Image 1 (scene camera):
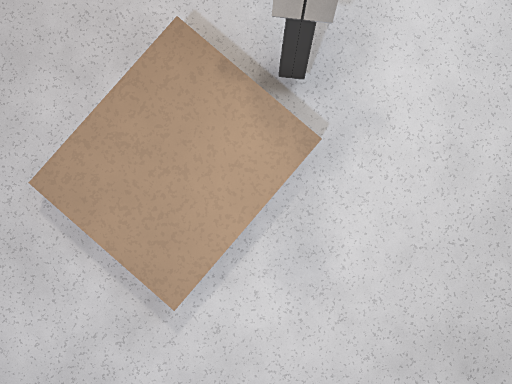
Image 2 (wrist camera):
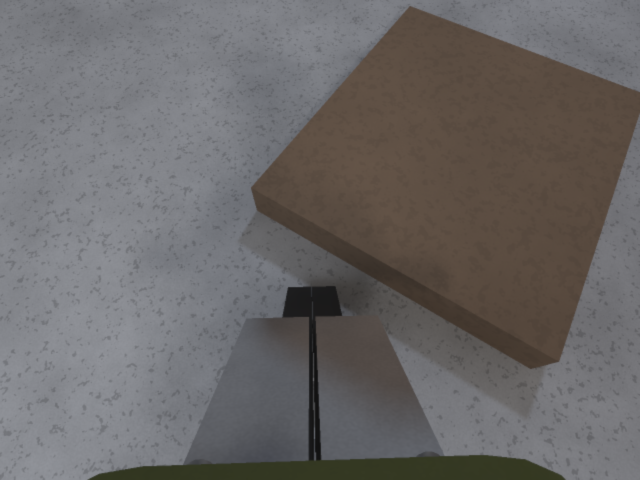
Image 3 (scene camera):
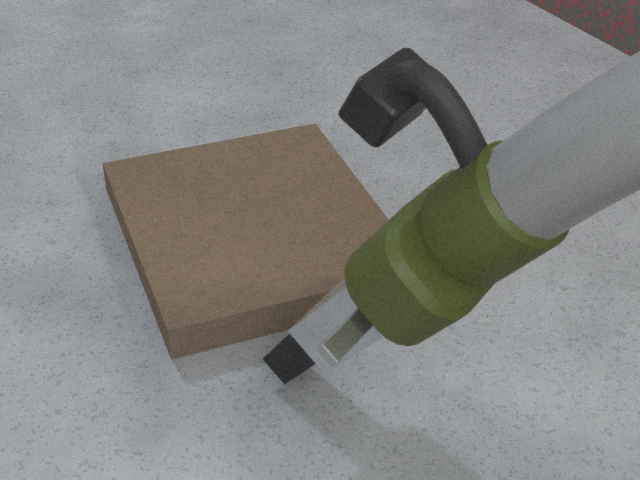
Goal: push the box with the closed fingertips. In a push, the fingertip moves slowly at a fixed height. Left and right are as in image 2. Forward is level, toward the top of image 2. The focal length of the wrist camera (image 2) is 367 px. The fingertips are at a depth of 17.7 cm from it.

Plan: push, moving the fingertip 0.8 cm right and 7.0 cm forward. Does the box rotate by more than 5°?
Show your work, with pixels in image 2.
The push goes from [312, 304] to [327, 184].
In image 2, it goes mostly up.
The center of mass is at [457, 150]. Projected to the push's height, it's at [455, 154].
The push's line passes left of the center of mass.
Pushing up, left of the center of mass, turns it clockwise.
Answer: Yes
